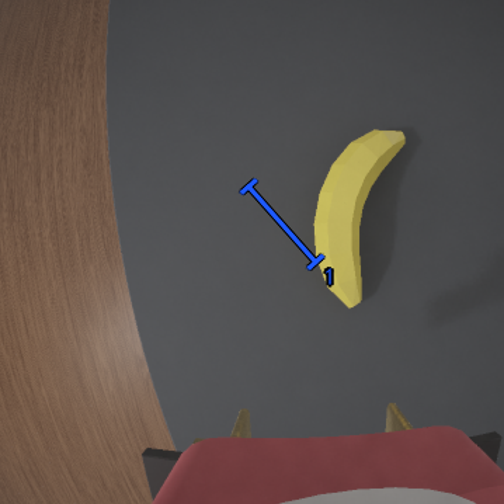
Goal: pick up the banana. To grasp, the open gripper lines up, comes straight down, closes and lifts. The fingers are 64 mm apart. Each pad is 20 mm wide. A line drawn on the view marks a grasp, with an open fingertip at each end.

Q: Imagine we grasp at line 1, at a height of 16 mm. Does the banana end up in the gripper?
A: No
